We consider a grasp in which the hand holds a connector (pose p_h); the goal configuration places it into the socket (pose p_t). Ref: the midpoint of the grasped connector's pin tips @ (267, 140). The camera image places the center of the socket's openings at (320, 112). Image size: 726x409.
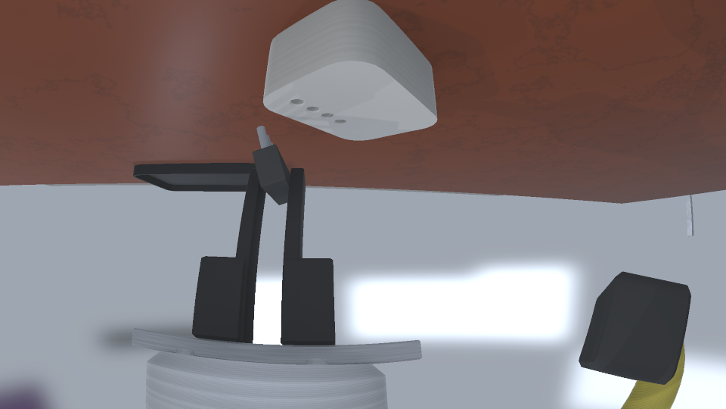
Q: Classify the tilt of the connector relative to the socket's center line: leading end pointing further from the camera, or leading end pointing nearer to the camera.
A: Further

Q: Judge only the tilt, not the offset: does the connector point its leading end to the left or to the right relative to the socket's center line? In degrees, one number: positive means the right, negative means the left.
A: -17

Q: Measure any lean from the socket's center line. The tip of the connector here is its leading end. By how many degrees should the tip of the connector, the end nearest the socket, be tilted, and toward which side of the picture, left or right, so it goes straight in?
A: 17° to the right
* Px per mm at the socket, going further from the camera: 1.1

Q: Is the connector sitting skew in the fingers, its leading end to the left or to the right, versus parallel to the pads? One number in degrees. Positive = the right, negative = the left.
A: -18

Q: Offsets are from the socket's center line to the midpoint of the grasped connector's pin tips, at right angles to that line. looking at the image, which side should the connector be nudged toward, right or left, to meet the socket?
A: right
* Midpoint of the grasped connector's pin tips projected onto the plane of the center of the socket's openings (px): (268, 126)

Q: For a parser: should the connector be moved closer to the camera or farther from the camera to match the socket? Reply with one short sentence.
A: It should be moved closer to the camera.

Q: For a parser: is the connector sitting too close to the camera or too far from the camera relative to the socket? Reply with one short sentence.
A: It is too far from the camera.
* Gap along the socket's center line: 0.63 cm

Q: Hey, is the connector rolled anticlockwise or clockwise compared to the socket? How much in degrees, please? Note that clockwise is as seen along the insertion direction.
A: Clockwise, 41°

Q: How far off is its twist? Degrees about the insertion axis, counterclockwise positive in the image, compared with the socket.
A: -41
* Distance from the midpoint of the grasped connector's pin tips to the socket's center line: 2.64 cm
